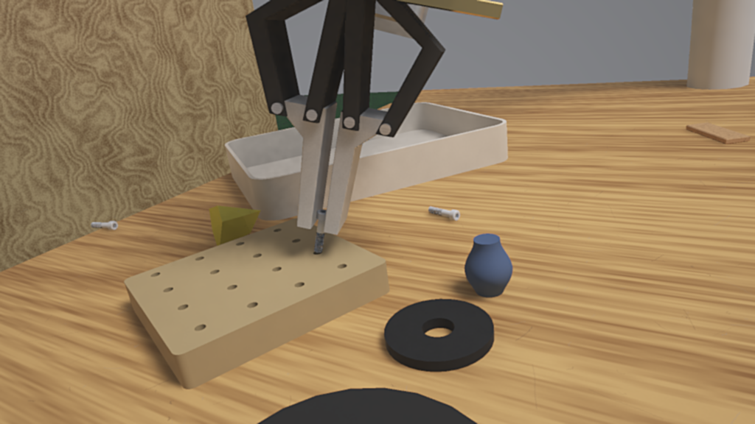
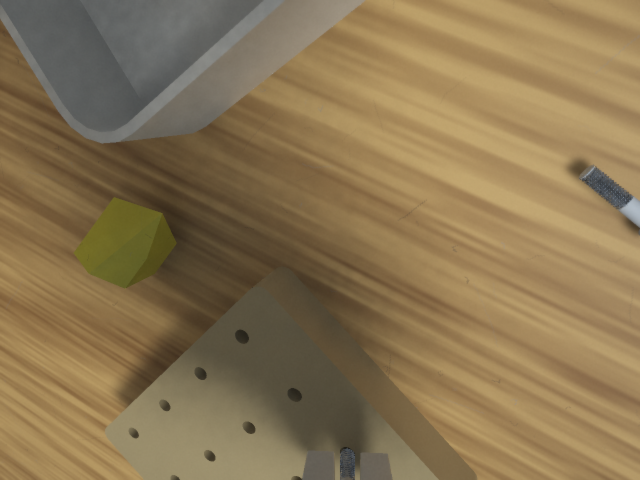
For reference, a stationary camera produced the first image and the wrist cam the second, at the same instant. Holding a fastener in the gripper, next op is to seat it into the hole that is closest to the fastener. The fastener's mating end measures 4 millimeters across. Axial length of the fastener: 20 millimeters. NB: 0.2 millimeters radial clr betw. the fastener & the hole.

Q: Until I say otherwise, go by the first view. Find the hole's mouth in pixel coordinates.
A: (317, 252)
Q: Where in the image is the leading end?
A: (318, 250)
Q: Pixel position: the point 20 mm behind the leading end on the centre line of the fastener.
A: (323, 212)
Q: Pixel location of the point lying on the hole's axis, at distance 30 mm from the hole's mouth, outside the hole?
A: (306, 193)
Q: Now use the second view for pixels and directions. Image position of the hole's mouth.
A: (347, 453)
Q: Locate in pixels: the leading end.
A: (347, 454)
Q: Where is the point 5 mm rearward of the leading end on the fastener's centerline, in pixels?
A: (347, 468)
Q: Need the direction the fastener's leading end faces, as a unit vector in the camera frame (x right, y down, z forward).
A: [0.06, -0.25, 0.97]
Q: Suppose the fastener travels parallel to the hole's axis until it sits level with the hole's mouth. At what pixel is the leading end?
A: (348, 452)
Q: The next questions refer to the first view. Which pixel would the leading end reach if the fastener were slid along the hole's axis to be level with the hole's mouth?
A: (318, 252)
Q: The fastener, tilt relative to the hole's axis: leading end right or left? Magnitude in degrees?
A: Left, 17°
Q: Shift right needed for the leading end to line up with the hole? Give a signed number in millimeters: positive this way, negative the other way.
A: -0.3
